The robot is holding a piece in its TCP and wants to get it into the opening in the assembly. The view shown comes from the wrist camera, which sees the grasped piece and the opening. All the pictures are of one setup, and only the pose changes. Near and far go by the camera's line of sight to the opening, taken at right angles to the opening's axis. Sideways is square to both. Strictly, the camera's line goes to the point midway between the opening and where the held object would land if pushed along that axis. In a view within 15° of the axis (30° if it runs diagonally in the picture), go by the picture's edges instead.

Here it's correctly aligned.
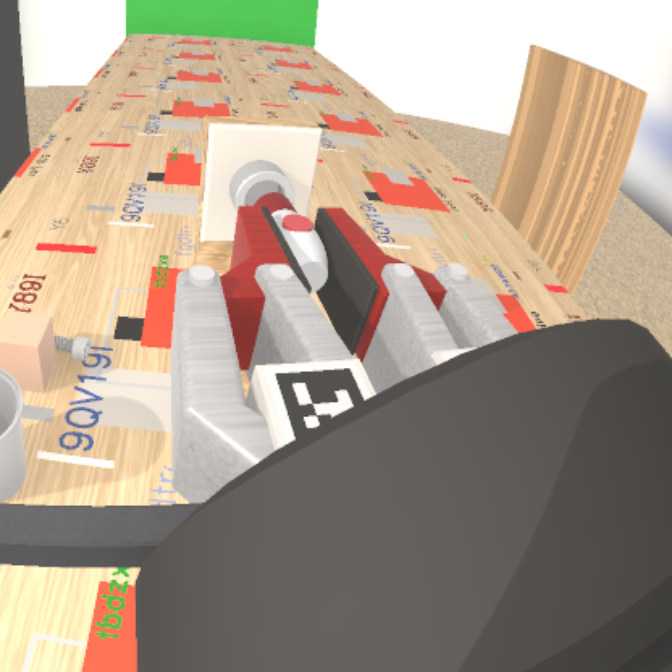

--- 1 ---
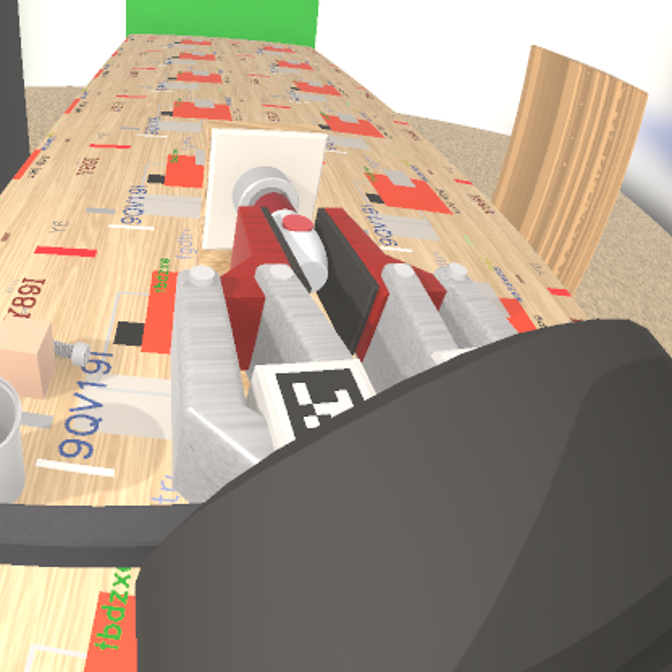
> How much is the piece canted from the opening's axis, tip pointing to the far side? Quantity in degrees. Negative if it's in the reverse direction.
0
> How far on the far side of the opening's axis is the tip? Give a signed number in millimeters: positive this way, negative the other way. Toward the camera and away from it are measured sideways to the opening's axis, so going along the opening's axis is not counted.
-0.1
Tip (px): (271, 210)

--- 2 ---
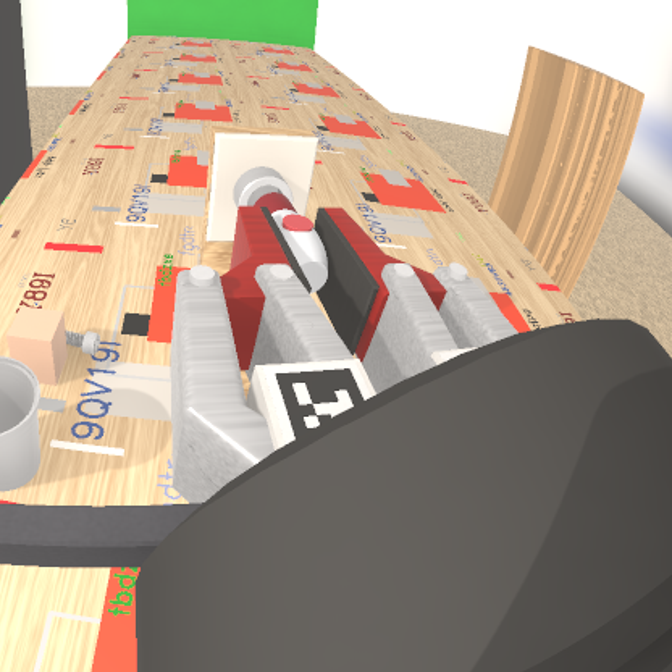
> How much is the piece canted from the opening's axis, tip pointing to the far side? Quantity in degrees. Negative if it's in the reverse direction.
0
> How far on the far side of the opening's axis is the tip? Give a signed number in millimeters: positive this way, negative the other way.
-8.2
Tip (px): (271, 210)

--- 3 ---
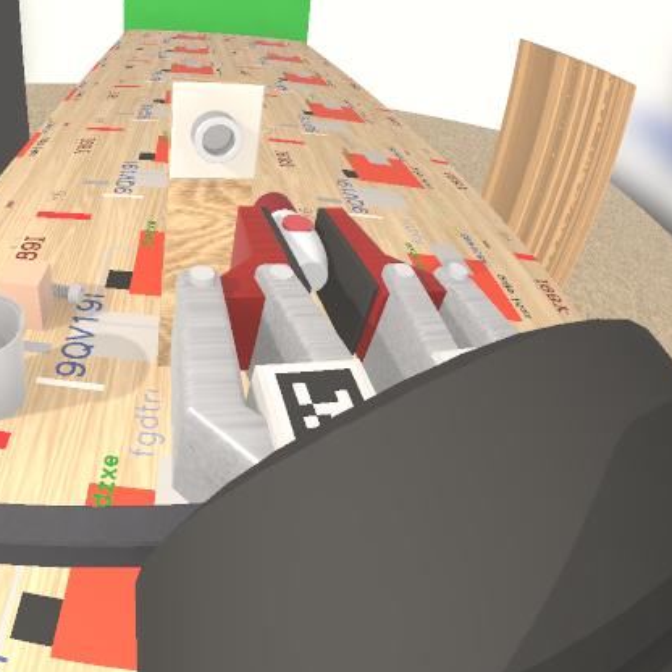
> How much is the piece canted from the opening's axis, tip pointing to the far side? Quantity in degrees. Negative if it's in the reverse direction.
0
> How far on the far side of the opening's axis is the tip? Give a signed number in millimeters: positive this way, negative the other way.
+3.8
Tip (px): (271, 209)
